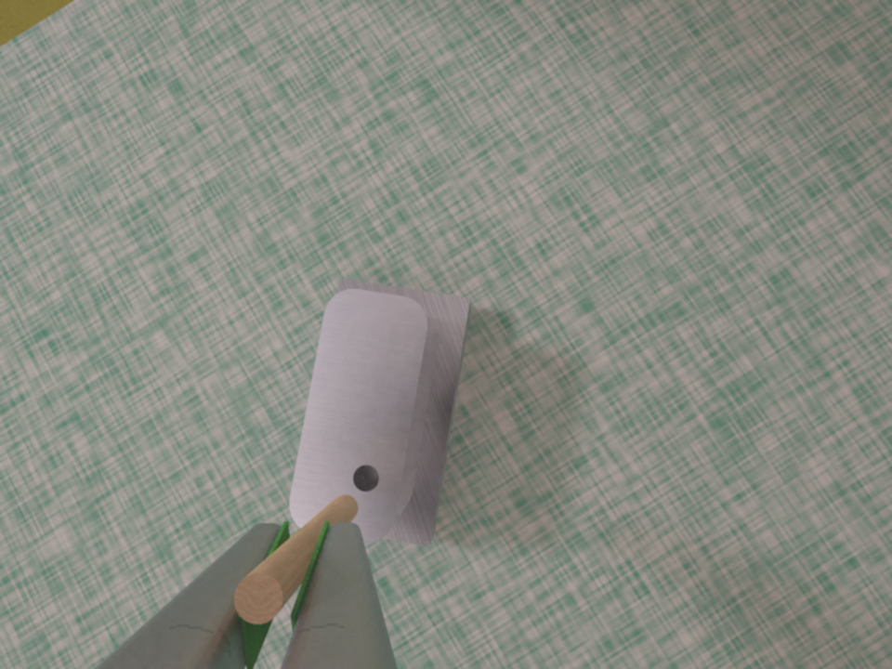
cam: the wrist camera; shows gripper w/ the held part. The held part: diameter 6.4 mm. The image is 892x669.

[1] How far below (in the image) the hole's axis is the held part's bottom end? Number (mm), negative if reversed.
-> +3.2
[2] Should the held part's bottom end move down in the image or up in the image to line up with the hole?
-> Up
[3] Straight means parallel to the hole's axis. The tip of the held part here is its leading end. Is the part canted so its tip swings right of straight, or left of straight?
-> Left
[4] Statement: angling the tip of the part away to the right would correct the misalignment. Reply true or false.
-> true
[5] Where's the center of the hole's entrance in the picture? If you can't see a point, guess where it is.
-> x=365, y=478
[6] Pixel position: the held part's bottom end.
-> x=344, y=508
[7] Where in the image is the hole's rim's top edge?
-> x=366, y=464
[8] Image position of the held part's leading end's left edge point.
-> x=330, y=508
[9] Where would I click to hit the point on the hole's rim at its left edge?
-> x=353, y=478
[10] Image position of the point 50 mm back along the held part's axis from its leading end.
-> x=273, y=583
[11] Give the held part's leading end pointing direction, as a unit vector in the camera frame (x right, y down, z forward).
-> [0.02, 0.11, 0.99]
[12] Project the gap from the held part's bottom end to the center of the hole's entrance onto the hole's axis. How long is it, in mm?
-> Can't tell exactly from nearly end-on: roughly 12 to 28 mm. A look from the side would help.
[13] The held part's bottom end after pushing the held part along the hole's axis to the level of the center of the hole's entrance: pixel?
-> x=365, y=490
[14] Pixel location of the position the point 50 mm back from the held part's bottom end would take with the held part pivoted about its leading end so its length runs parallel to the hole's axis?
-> x=256, y=583
